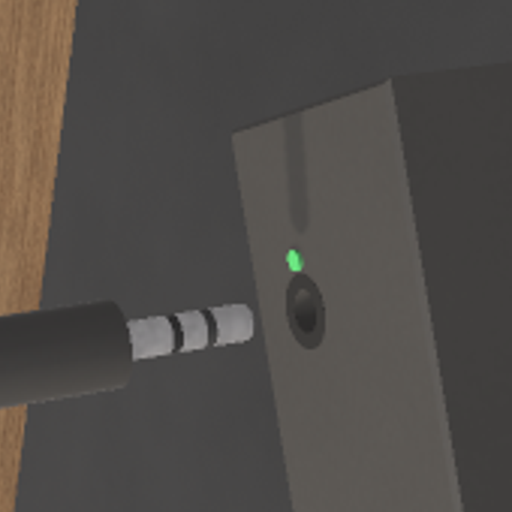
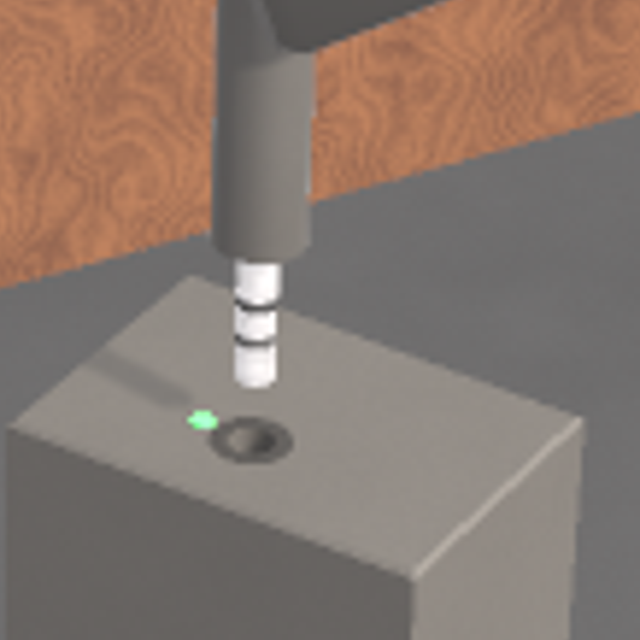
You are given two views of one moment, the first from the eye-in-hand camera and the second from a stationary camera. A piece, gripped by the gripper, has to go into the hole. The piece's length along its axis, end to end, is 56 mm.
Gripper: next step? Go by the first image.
It's lined up and straight, so push it straight in.

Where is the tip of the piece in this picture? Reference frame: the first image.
[248, 321]

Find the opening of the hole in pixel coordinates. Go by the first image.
[305, 311]

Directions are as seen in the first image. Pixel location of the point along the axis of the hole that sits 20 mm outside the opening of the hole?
[113, 342]

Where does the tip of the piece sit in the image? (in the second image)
[254, 380]

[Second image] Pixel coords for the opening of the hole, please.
[251, 441]

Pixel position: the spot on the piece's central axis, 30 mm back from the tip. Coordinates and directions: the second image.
[264, 70]

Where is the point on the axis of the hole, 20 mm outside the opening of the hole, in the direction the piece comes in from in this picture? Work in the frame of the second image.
[257, 240]

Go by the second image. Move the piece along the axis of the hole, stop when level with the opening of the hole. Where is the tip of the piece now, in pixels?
[252, 440]

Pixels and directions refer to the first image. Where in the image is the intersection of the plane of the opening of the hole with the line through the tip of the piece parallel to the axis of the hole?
[306, 311]
